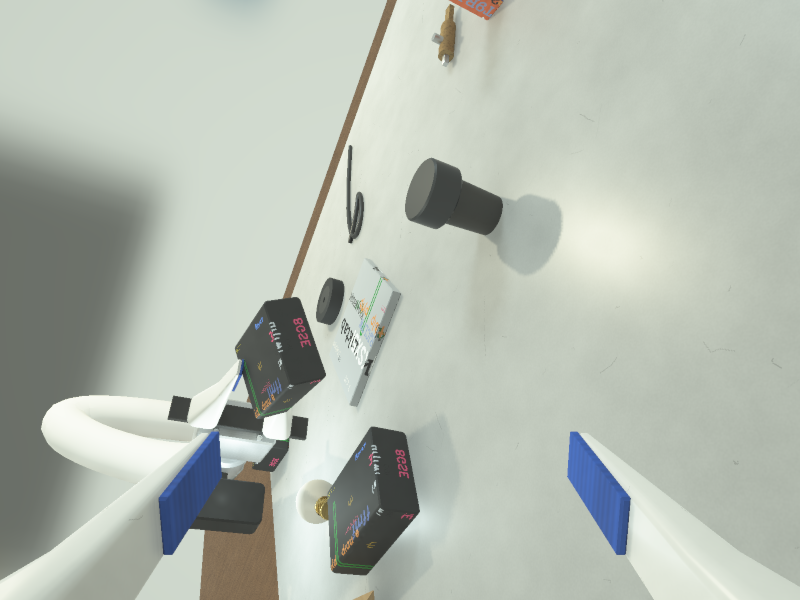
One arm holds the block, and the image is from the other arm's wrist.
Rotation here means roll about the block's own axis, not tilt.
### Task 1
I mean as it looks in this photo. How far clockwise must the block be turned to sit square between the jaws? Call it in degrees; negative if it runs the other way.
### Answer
26
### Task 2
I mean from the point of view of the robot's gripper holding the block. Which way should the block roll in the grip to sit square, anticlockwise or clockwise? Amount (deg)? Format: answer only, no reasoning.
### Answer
anticlockwise, 26°
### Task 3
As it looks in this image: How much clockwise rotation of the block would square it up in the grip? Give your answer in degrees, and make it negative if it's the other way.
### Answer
26
